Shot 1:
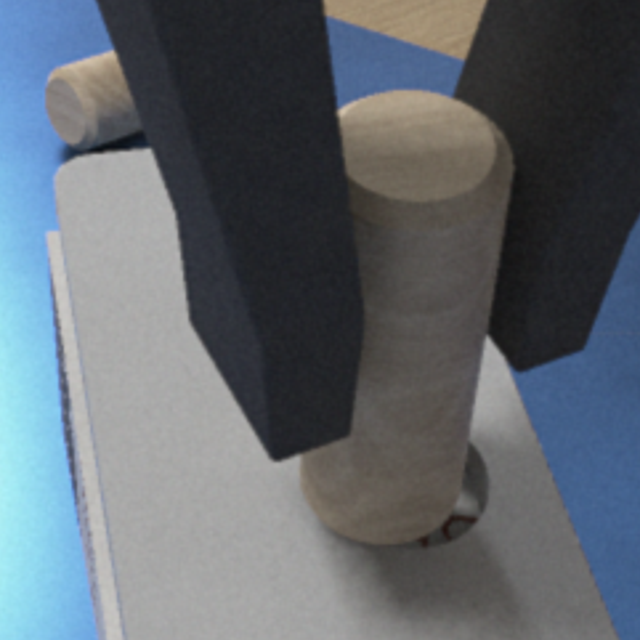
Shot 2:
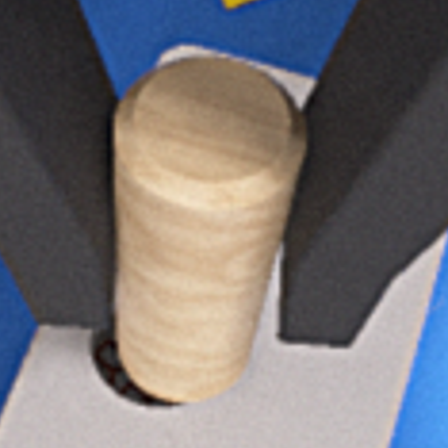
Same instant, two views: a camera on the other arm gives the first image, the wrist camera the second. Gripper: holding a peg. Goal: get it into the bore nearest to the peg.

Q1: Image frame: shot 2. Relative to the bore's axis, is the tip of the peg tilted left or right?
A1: Left
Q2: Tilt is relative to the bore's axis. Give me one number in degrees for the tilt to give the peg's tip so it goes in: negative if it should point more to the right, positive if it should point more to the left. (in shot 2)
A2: -3°
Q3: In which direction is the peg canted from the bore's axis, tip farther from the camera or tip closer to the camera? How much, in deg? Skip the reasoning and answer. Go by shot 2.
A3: 0 deg
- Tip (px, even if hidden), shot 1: [379, 483]
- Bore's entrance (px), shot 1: [406, 477]
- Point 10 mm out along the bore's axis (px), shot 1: [415, 428]
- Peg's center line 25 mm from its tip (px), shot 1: [392, 357]
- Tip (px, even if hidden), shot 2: [184, 345]
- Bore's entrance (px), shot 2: [159, 343]
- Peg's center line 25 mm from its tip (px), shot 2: [193, 268]
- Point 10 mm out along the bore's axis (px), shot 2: [157, 315]
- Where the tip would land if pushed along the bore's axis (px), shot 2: [184, 346]
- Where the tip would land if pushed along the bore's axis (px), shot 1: [378, 486]
